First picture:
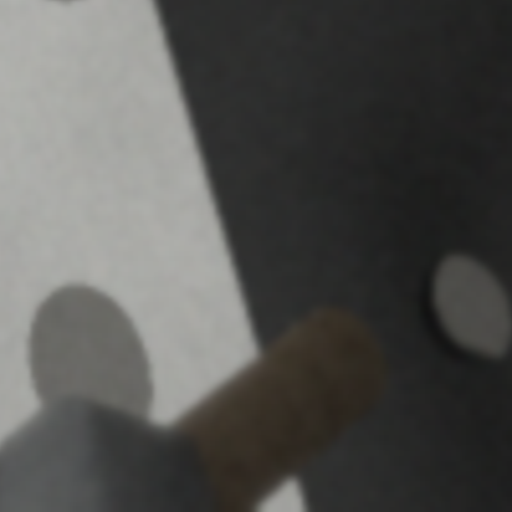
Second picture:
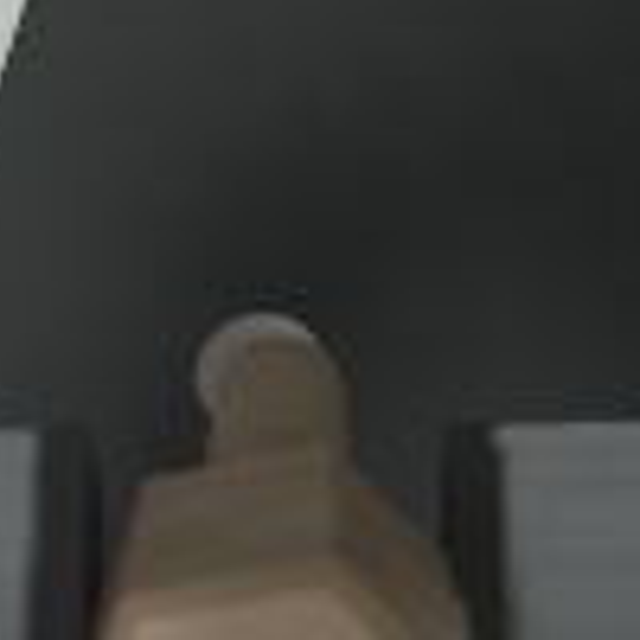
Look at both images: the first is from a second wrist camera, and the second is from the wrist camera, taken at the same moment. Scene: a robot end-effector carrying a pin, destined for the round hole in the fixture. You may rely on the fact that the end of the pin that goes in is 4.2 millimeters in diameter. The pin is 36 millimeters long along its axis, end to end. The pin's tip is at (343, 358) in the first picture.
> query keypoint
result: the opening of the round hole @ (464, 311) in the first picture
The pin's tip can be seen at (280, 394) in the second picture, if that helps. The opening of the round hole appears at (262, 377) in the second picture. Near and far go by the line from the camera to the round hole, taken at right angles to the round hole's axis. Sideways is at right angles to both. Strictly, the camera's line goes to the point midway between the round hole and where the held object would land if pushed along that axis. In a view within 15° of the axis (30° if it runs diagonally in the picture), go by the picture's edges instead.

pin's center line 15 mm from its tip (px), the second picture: (276, 510)
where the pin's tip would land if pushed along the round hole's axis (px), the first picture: (457, 300)
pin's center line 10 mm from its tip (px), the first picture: (216, 463)
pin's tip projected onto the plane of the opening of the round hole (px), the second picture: (263, 364)
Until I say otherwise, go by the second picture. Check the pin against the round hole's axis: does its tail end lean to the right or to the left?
left
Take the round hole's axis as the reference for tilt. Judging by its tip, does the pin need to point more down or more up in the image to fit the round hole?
down
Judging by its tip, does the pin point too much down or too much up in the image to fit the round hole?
up
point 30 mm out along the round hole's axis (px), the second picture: (324, 491)
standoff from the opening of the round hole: 10 mm
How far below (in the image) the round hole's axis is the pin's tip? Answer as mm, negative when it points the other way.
0
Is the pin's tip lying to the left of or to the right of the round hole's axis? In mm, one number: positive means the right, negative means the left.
0
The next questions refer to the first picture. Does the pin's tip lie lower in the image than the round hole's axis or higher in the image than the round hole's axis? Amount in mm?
0 mm
